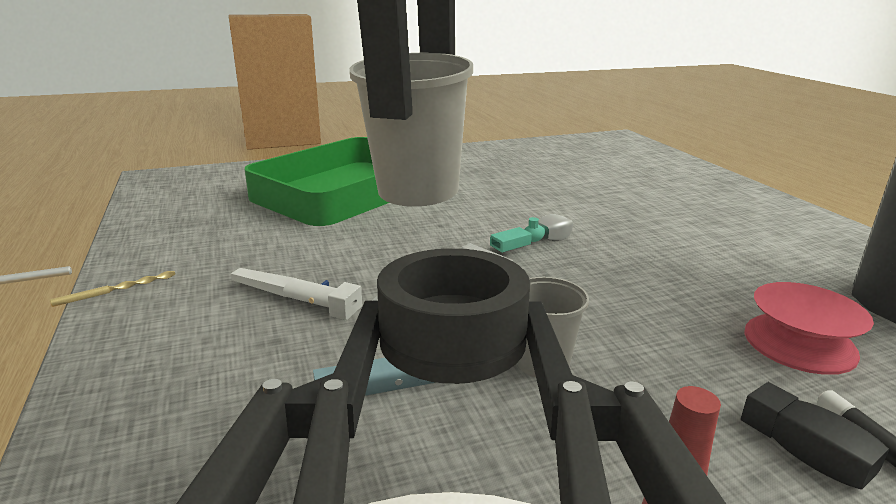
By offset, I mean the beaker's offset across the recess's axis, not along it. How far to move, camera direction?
10.7 mm toward the camera.
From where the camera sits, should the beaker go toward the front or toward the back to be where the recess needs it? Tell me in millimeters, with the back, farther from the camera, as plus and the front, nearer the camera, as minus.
-10.7 mm
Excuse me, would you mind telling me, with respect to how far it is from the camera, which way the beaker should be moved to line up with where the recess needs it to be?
Nearer the camera
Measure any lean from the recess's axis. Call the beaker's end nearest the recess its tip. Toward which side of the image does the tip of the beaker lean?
Right
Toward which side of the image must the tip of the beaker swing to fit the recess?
Left
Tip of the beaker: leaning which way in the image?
Right
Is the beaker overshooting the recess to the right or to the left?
left
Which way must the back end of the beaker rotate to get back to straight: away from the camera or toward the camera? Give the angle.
Away from the camera, 6.9°
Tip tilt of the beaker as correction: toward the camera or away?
As correction, the tip should be tilted 6.9° toward the camera.
